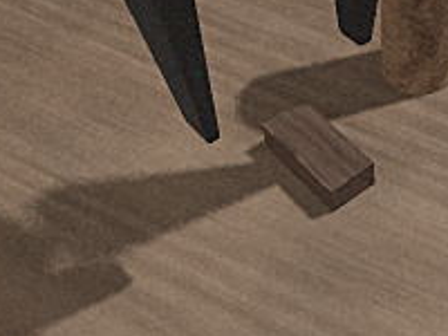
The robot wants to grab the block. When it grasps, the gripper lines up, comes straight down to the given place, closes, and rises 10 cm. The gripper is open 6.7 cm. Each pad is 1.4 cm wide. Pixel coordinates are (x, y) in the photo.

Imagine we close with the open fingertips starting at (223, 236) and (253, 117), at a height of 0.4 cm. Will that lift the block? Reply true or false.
false
